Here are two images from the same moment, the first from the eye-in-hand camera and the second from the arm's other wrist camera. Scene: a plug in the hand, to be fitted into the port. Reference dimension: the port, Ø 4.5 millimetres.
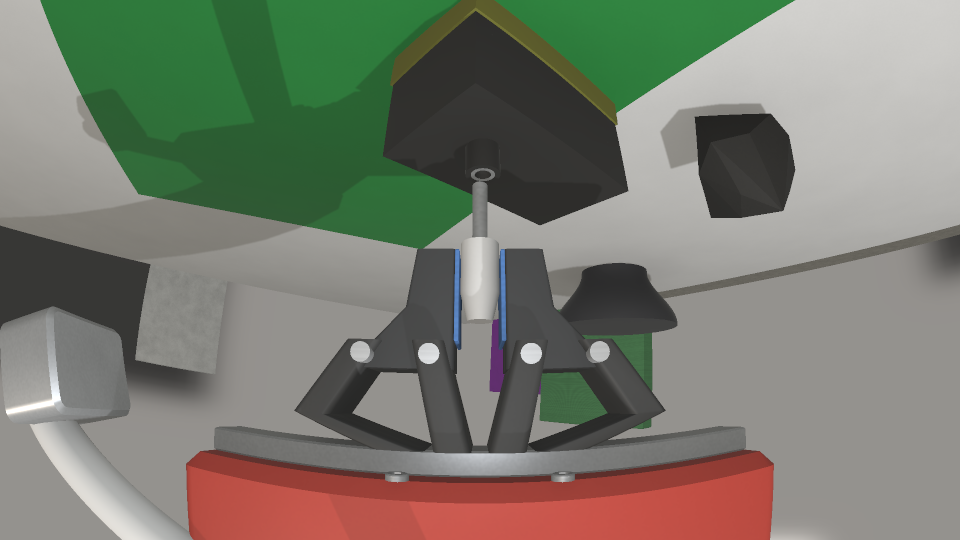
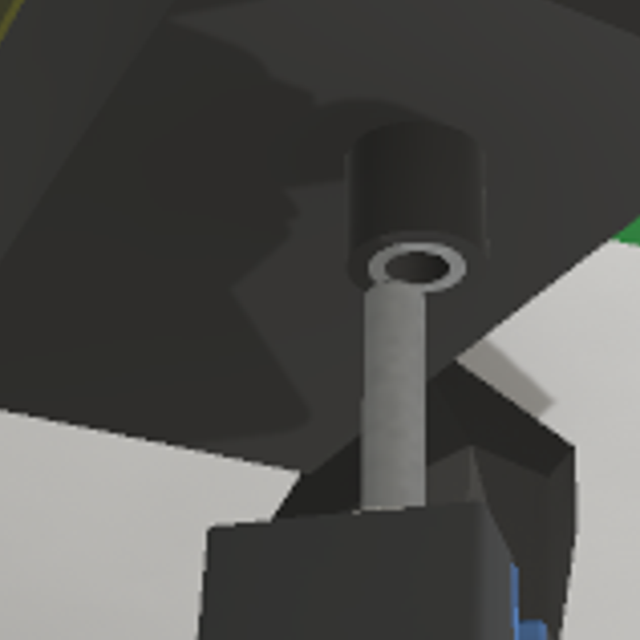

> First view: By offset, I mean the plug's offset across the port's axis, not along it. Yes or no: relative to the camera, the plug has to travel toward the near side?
Yes
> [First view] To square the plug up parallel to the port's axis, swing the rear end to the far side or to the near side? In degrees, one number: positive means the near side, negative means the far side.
+1
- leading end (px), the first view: [479, 183]
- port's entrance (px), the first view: [482, 174]
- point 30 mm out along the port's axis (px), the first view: [483, 279]
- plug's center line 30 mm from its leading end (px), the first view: [479, 289]
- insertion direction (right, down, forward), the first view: [0.00, -0.95, 0.32]
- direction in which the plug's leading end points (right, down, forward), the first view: [0.00, -0.95, 0.31]
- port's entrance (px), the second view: [417, 267]
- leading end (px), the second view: [394, 289]
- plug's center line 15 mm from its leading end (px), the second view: [393, 493]
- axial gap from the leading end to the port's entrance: 2 mm
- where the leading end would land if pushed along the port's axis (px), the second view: [394, 264]
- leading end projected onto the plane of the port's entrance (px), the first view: [479, 177]
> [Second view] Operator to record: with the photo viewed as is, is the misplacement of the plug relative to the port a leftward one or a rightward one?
Leftward
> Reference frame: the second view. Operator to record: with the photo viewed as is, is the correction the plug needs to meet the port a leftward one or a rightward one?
Rightward
